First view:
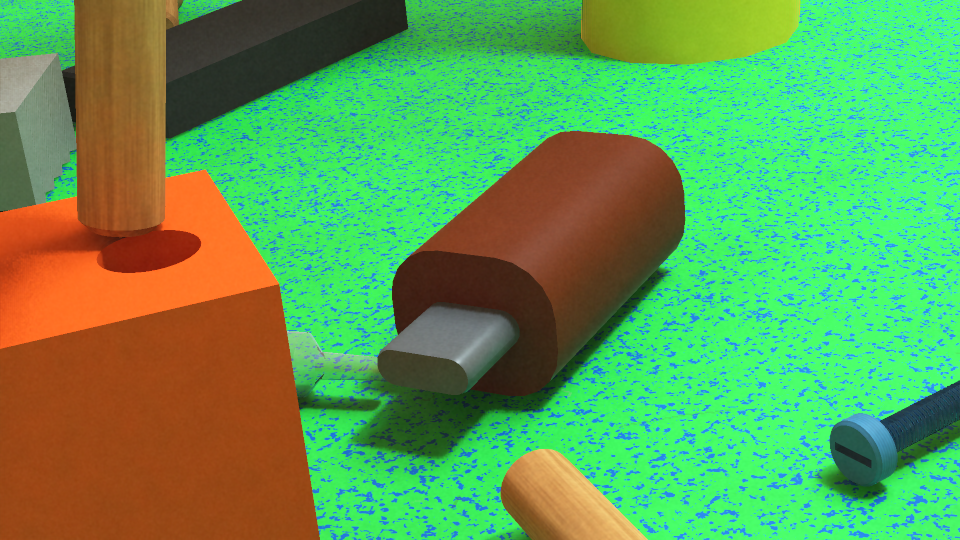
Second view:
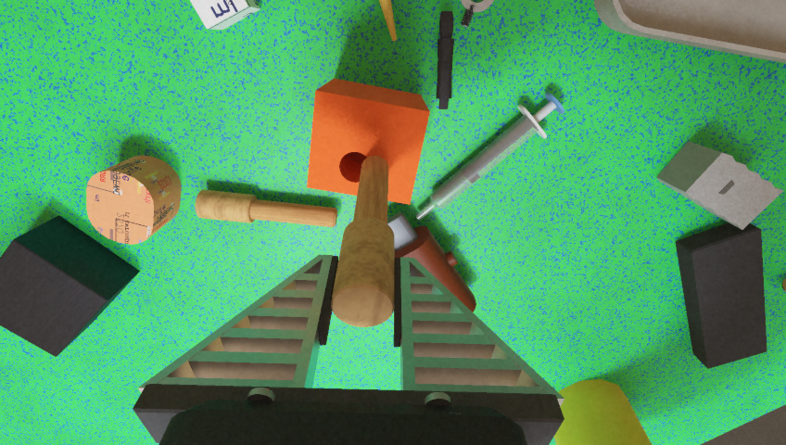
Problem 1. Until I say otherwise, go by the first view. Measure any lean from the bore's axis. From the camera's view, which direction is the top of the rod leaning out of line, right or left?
Right
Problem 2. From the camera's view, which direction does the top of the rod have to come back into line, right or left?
Left
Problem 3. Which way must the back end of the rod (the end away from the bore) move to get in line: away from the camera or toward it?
Toward it
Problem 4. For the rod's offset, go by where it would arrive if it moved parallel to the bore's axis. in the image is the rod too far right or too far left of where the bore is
too far left
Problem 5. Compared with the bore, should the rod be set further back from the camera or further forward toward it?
Further forward
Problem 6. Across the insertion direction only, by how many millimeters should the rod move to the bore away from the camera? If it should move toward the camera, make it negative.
-8.9 mm
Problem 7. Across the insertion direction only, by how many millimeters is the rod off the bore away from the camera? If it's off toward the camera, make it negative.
+8.9 mm
